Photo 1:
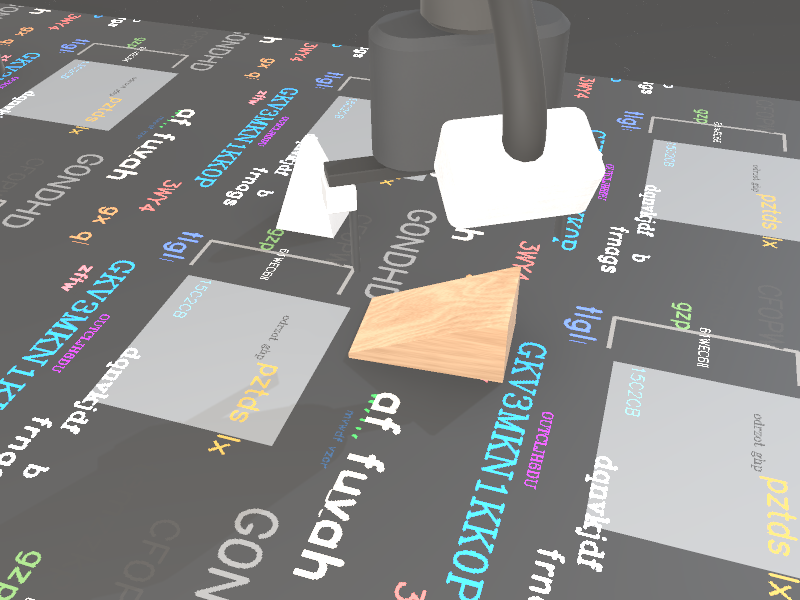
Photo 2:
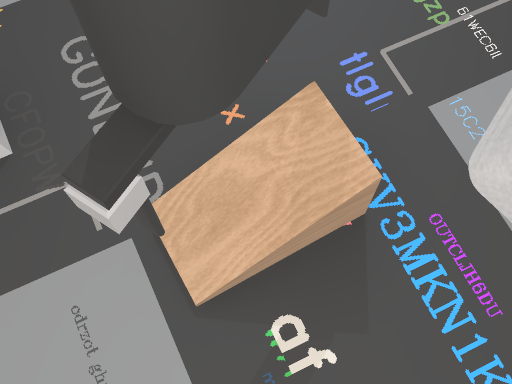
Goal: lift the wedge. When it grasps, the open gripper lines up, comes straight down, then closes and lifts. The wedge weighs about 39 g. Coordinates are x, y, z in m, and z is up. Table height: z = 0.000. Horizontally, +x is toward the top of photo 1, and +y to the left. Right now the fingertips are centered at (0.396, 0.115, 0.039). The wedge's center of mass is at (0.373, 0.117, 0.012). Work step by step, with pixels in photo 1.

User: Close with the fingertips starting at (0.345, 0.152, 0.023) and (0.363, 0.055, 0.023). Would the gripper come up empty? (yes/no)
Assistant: Open fingertips: (381, 349) and (591, 320)
Their height above the table: 0.023 m
Way in: clear.
The fingers overlap it by 0.013 m from their tips.
They meet a corner or a slope.
That's too steep for friction to hold.
Answer: yes
